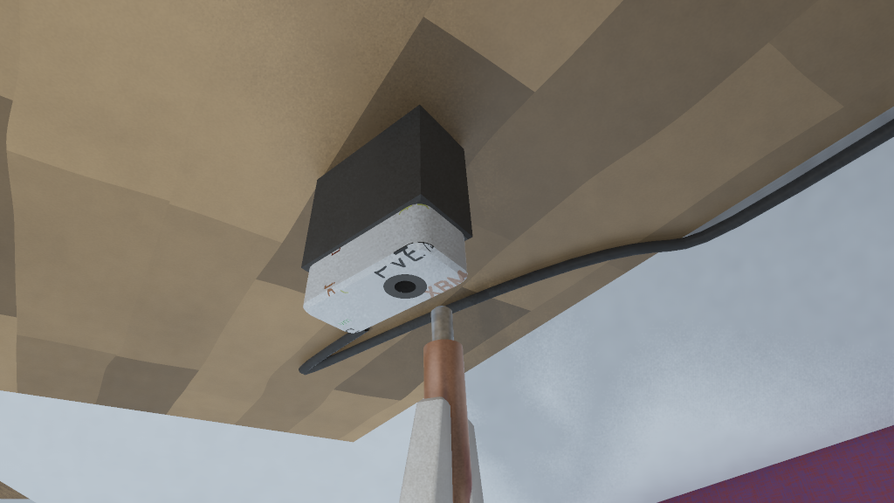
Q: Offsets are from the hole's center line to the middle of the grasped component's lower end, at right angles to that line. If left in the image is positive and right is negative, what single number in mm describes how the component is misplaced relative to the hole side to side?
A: -9.4 mm
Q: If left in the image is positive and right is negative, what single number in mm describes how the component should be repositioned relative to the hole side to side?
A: +9.4 mm
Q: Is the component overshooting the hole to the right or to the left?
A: right
